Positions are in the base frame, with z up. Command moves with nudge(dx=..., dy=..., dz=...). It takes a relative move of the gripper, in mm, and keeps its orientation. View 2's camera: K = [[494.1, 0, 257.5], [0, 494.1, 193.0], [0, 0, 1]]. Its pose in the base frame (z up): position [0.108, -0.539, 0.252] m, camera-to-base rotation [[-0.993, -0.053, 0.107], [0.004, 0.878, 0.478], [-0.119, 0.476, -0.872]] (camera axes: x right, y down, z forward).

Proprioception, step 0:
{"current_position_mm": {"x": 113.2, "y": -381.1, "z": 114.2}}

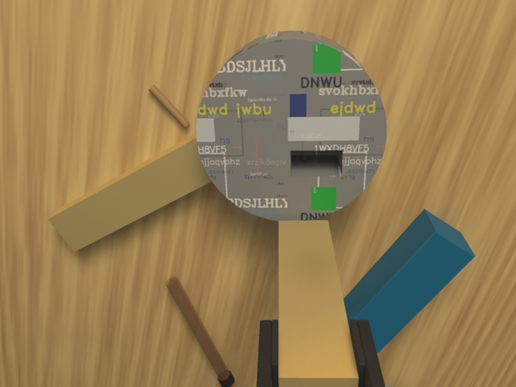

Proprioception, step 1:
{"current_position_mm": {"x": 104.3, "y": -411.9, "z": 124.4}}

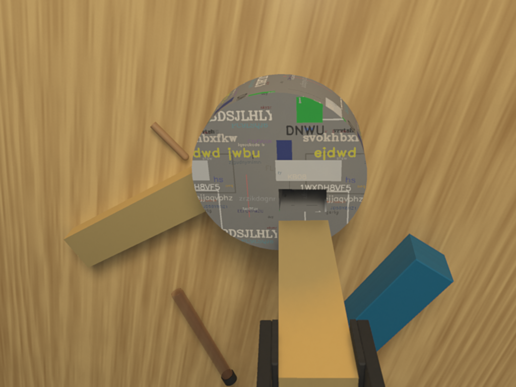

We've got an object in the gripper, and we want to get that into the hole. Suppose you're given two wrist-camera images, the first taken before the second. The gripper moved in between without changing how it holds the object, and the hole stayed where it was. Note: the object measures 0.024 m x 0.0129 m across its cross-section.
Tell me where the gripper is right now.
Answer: {"x": 104.3, "y": -411.9, "z": 124.4}
